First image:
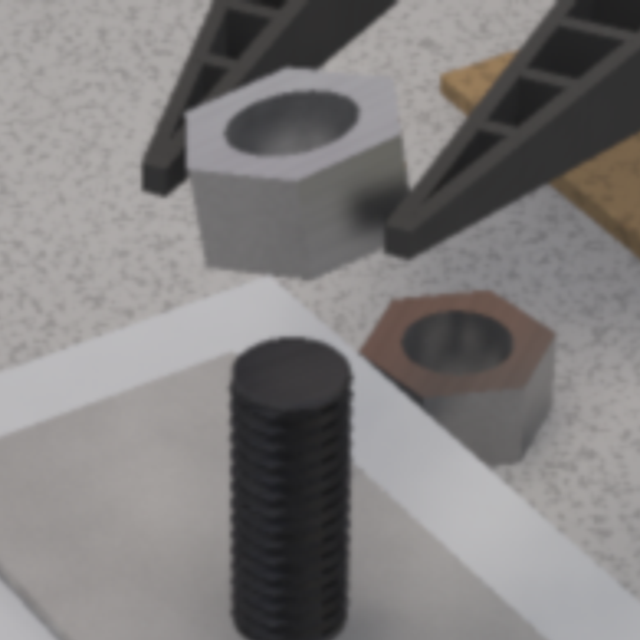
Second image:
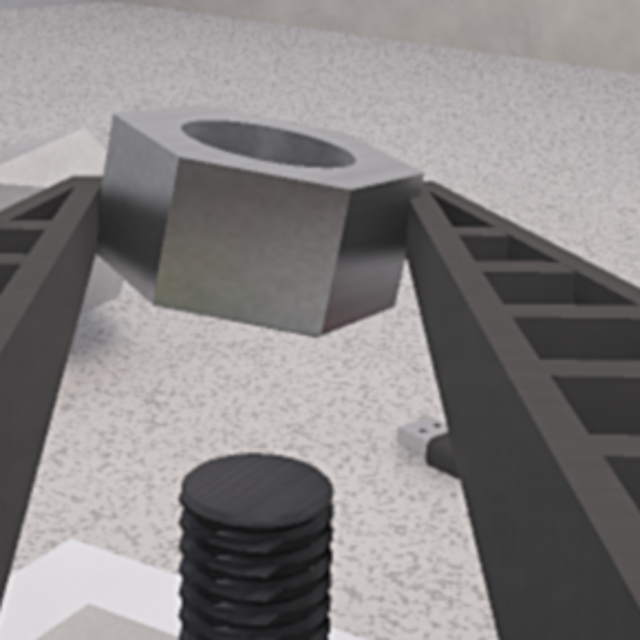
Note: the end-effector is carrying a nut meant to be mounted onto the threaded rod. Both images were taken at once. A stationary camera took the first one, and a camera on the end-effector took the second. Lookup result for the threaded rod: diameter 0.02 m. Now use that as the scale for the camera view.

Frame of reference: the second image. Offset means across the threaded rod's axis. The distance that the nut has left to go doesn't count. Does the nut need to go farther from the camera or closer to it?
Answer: Farther from the camera, by 1 mm.

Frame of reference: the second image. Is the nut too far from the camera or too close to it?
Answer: Too close to the camera, by 1 mm.

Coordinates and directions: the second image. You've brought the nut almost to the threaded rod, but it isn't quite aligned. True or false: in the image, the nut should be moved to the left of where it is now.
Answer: False

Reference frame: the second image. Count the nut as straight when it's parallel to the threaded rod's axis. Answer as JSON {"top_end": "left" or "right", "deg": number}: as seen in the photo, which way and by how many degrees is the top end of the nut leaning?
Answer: {"top_end": "right", "deg": 9.8}

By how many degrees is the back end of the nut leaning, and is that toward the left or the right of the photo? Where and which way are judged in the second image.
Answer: 9.8°, toward the right.

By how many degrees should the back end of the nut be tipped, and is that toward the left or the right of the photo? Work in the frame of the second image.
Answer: 9.8°, toward the left.
